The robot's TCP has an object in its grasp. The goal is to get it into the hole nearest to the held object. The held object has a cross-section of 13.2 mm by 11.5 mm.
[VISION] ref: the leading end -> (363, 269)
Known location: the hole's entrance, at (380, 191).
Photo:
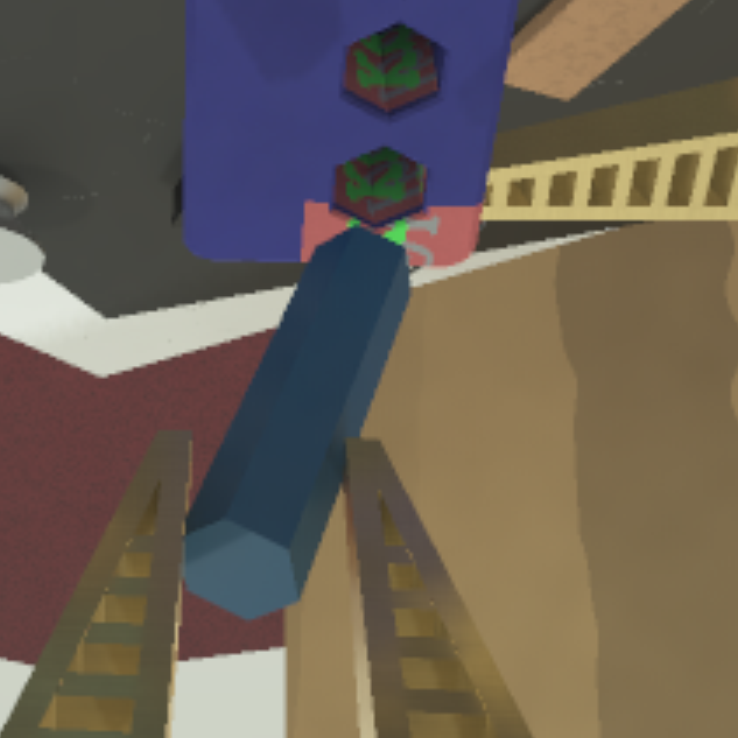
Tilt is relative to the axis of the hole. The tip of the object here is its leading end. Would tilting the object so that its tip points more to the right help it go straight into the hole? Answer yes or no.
no

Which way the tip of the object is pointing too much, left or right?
It points too much to the right.

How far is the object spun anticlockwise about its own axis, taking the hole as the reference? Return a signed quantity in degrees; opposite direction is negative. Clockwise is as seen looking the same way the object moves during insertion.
13

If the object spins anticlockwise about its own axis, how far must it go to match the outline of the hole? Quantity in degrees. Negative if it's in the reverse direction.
-13

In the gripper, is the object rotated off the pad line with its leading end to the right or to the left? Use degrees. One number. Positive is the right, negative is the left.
16

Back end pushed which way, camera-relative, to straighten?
Away from the camera.

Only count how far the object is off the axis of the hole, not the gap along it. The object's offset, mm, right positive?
-3.1 mm

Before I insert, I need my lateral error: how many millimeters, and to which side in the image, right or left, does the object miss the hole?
3.1 mm, left
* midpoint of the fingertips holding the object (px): (267, 450)
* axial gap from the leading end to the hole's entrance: 16.0 mm
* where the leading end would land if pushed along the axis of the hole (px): (356, 192)
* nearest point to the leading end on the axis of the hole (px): (388, 268)
